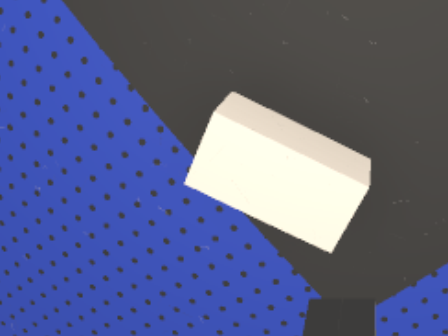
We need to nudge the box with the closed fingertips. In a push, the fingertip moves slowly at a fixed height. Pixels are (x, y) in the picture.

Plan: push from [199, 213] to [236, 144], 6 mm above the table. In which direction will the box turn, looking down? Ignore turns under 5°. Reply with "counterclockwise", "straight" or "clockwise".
clockwise

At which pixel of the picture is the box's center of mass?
[280, 170]

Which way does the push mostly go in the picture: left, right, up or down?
up
